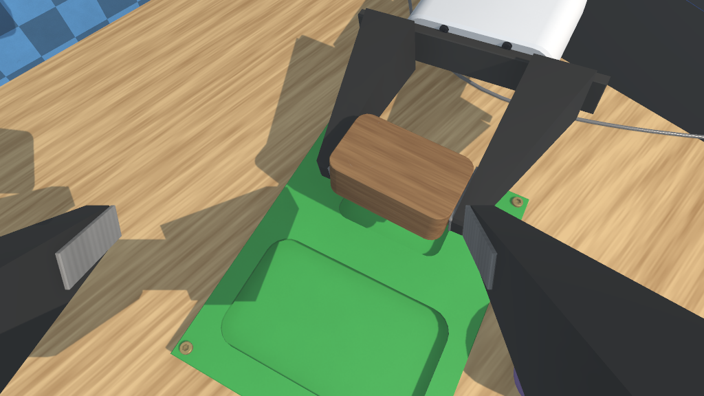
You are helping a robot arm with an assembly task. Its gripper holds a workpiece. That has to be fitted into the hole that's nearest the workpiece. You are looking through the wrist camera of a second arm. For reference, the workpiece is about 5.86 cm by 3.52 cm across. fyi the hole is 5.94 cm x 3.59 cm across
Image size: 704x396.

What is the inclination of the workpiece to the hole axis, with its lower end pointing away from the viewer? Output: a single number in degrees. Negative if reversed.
0
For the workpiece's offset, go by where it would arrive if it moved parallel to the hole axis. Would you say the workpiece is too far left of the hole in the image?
Yes
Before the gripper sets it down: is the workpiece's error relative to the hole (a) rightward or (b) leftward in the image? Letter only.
b
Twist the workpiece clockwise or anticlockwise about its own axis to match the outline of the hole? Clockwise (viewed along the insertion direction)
anticlockwise
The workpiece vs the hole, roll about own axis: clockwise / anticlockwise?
clockwise
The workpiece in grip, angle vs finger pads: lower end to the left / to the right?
left
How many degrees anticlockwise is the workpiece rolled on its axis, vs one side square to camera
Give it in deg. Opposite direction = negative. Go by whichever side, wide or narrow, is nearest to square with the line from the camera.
-18
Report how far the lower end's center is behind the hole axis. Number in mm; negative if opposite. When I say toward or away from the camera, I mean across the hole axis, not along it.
-5.8
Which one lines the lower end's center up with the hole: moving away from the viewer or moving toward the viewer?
away
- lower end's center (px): (396, 187)
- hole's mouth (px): (397, 209)
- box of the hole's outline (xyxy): [334, 163, 460, 260]
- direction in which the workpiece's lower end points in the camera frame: [-0.01, 0.48, 0.88]
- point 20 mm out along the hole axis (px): (401, 191)
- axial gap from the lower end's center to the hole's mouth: 32.6 mm
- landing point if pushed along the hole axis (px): (391, 217)
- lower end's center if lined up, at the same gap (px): (404, 178)
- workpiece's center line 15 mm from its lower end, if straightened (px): (399, 171)
